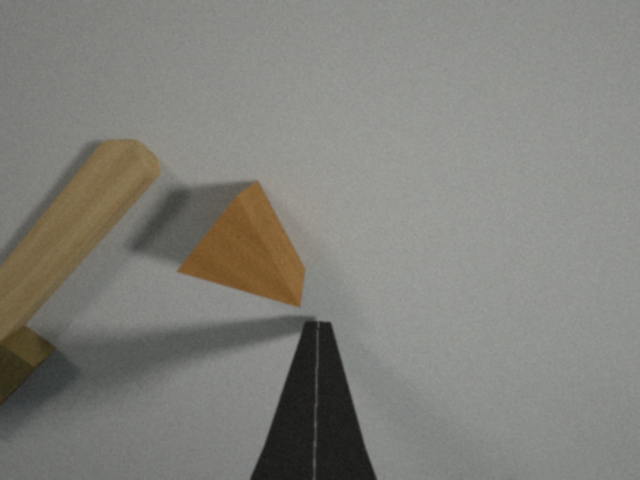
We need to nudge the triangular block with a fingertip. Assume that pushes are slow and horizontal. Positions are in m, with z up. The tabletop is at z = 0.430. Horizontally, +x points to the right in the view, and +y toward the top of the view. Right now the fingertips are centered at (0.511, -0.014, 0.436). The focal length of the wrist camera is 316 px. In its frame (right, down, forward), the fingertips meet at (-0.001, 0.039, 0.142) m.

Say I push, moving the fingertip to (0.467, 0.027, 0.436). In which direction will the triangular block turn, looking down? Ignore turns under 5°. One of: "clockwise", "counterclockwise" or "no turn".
clockwise

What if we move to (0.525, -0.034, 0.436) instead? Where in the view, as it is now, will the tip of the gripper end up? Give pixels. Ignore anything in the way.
(347, 363)

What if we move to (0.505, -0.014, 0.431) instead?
(305, 321)
